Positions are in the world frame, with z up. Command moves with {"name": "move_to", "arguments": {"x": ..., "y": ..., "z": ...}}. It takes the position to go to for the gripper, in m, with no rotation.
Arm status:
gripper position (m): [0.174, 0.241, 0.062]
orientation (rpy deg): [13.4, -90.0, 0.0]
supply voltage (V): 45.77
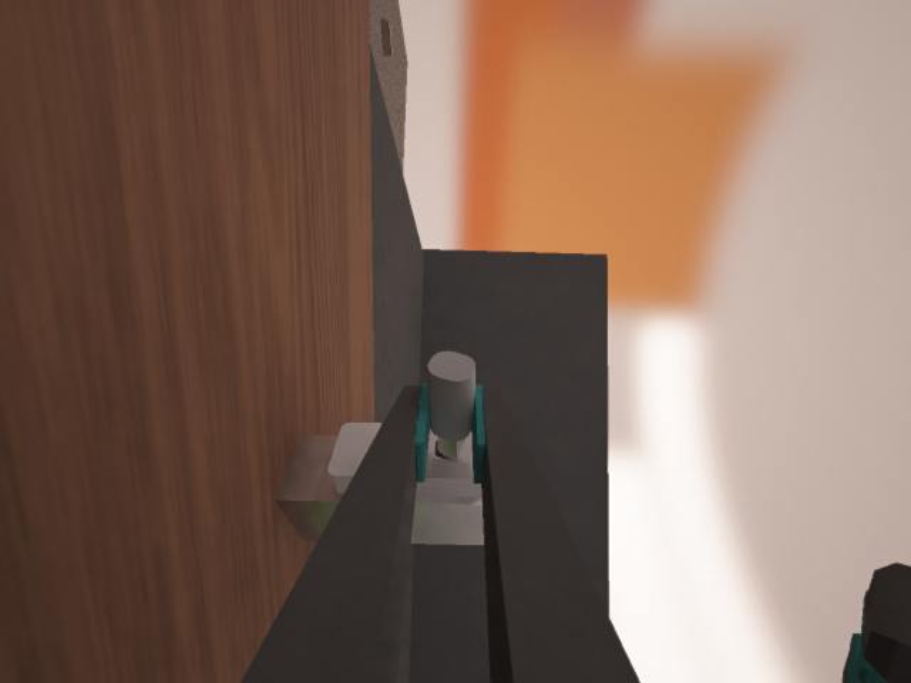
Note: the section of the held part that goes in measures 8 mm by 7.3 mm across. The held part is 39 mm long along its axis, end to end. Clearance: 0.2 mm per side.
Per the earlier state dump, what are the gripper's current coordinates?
[0.174, 0.241, 0.062]
